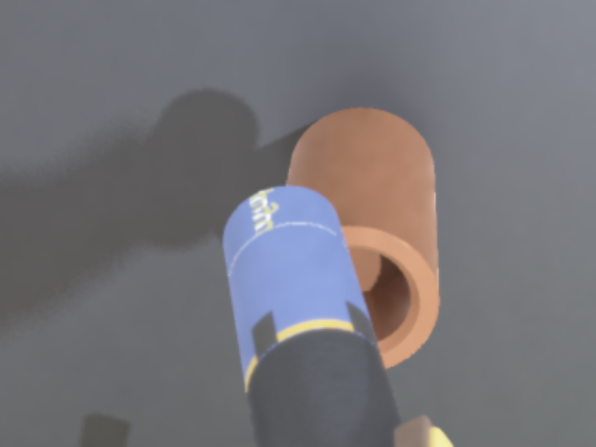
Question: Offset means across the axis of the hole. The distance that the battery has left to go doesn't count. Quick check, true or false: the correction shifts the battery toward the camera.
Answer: False
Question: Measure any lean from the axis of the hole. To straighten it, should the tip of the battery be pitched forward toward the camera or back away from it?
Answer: The tip should be pitched back away from the camera.
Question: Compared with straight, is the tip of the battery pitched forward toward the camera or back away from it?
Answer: The tip is pitched forward toward the camera.
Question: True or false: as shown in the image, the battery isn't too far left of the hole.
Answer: False
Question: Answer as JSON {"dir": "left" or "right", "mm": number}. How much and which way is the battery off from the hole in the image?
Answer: {"dir": "left", "mm": 14.7}
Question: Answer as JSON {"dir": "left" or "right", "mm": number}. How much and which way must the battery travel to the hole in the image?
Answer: {"dir": "right", "mm": 14.7}
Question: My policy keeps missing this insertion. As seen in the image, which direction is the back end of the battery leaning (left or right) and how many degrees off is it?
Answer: Right, 14 degrees
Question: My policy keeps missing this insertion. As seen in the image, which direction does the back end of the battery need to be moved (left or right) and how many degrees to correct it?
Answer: Left, 14 degrees
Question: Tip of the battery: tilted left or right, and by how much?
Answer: Left by 14°
